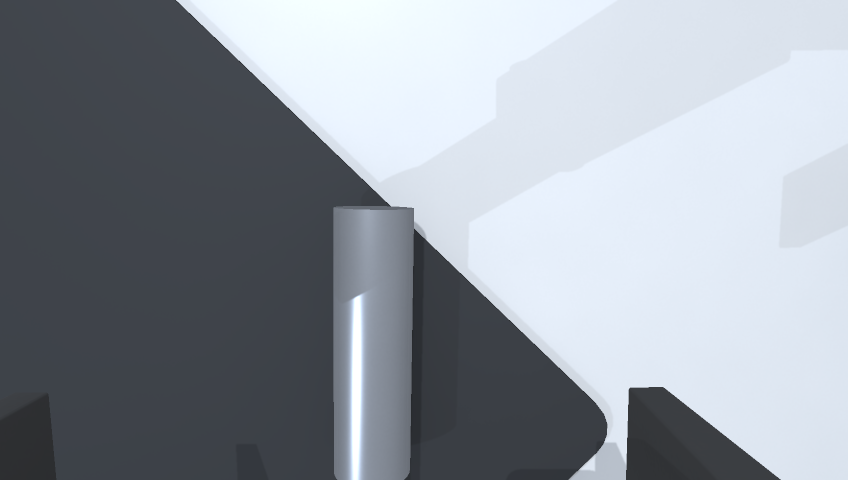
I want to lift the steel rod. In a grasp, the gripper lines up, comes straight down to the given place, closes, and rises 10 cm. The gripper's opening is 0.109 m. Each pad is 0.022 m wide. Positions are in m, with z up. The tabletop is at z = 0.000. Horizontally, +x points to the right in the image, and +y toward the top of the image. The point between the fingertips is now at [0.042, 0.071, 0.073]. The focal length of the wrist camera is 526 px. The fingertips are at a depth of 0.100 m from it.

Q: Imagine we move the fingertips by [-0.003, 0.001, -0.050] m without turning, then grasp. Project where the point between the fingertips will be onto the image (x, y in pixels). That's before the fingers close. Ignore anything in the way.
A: [359, 353]

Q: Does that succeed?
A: No

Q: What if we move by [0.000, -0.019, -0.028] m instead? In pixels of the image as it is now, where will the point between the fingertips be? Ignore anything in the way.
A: [359, 465]

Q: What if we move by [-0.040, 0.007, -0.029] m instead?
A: [195, 357]
